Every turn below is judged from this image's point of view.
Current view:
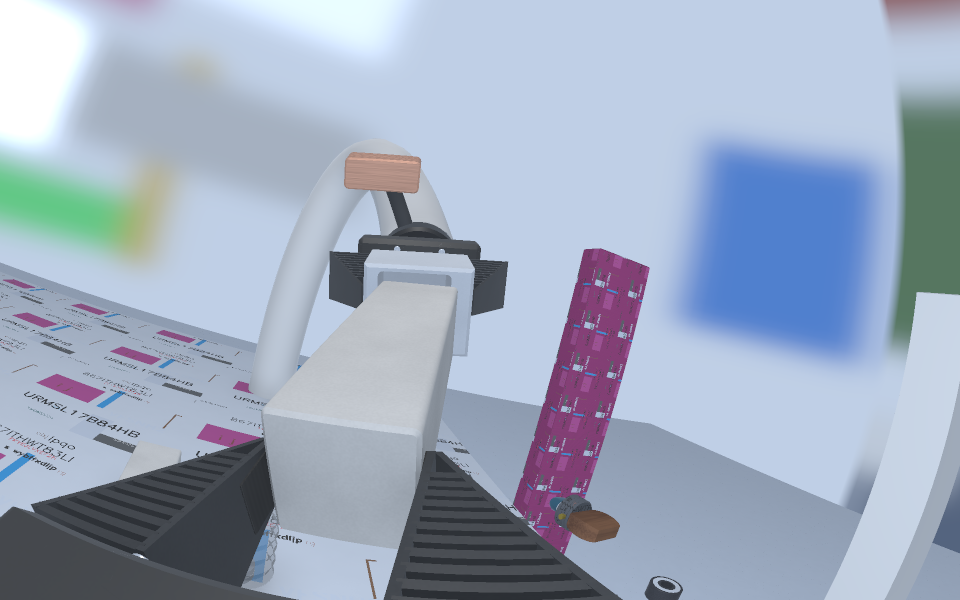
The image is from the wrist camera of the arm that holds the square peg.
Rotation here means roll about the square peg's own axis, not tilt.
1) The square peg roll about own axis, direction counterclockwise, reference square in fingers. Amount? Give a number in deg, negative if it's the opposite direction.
-4
